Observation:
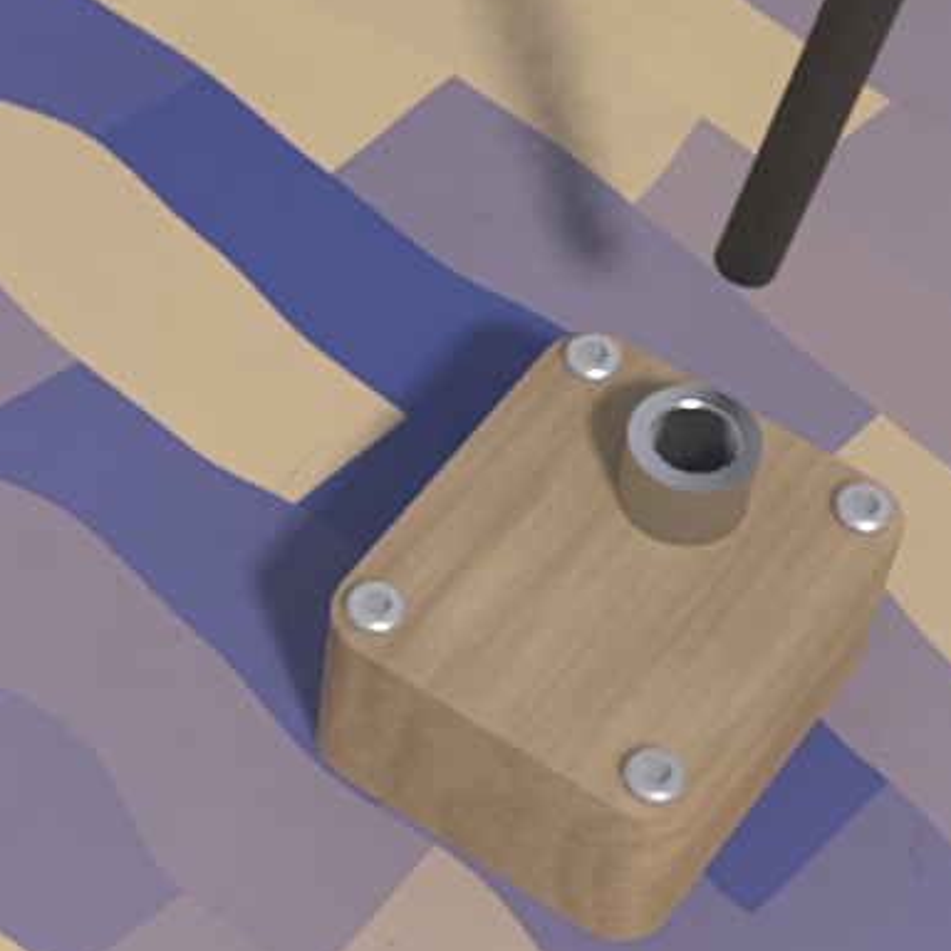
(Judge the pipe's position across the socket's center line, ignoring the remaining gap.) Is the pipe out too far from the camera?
Yes
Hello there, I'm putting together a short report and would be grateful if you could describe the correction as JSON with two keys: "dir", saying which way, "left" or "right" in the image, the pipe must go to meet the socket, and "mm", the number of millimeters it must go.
{"dir": "left", "mm": 1}
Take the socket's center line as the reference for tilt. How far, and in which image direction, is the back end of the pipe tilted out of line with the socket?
7° to the right
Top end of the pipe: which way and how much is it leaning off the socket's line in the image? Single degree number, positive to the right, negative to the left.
7°
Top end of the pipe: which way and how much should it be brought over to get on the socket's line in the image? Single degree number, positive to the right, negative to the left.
-7°
